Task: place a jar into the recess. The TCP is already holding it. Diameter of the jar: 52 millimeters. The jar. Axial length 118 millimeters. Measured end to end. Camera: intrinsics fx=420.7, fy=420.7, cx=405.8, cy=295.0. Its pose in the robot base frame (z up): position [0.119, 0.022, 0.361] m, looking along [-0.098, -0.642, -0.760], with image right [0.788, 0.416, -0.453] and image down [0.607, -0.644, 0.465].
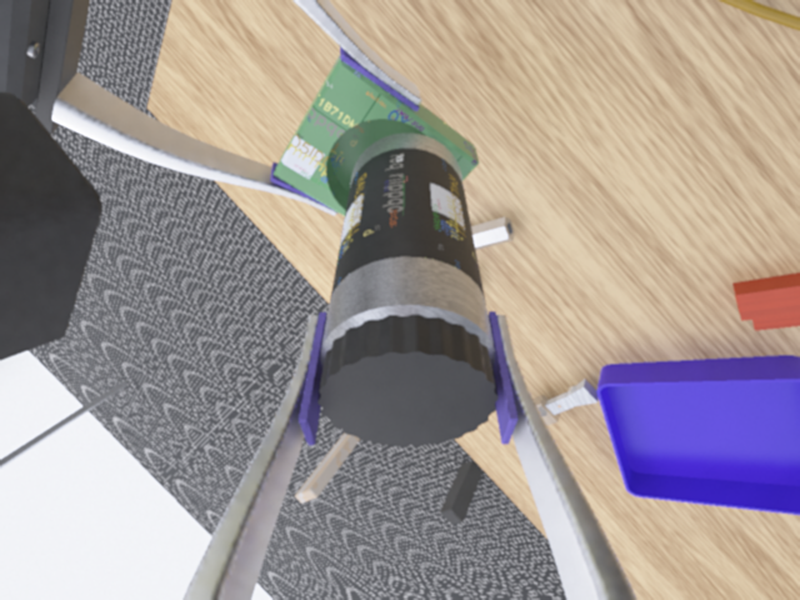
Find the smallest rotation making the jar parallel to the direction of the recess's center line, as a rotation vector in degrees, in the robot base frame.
[0, 0, 0]

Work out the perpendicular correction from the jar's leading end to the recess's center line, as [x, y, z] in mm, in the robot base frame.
[-9.2, -1.8, 5.3]

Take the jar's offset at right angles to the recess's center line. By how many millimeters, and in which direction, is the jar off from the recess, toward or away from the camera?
2.3 mm away from the camera

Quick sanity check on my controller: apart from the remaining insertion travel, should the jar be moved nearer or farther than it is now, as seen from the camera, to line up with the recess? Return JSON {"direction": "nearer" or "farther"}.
{"direction": "nearer"}

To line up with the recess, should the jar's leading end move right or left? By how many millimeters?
left, 10.5 mm

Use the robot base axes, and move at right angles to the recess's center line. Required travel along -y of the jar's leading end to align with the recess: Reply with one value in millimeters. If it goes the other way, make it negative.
+1.8

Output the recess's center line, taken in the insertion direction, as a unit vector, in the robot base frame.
[-0.50, 0.00, -0.87]
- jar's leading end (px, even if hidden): (406, 184)
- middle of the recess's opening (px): (384, 177)
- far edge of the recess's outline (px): (384, 225)
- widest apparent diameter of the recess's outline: 118 px
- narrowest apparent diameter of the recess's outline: 106 px
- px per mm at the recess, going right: 2.1
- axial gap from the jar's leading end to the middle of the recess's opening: 1.9 mm
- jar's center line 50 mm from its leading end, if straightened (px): (407, 251)
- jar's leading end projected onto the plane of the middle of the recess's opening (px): (406, 182)
